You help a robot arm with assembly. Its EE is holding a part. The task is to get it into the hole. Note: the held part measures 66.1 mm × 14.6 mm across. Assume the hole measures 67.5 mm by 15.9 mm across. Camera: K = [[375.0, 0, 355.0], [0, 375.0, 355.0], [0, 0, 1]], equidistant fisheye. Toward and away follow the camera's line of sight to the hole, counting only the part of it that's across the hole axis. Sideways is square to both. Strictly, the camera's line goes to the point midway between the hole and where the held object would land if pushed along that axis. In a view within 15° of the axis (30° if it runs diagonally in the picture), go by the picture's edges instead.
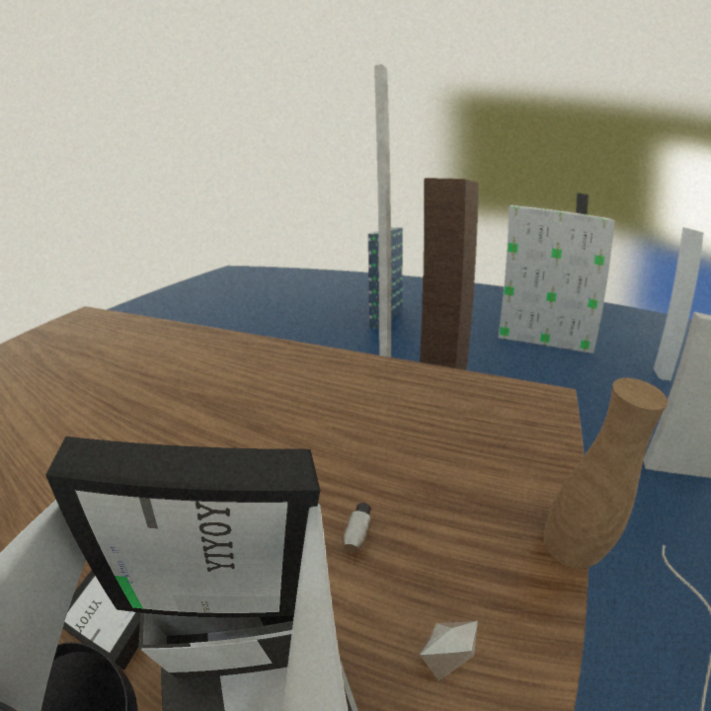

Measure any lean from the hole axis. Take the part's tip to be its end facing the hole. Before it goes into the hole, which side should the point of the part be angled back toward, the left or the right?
It should be angled back toward the right.
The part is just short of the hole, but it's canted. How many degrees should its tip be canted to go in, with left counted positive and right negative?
-9°
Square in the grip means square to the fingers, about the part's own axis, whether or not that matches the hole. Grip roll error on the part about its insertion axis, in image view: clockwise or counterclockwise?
counterclockwise
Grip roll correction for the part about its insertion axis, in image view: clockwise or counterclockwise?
clockwise
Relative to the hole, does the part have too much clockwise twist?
Yes.
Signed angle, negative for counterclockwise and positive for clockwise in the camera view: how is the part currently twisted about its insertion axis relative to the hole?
3°
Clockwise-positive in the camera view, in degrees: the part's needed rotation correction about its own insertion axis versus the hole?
-3°
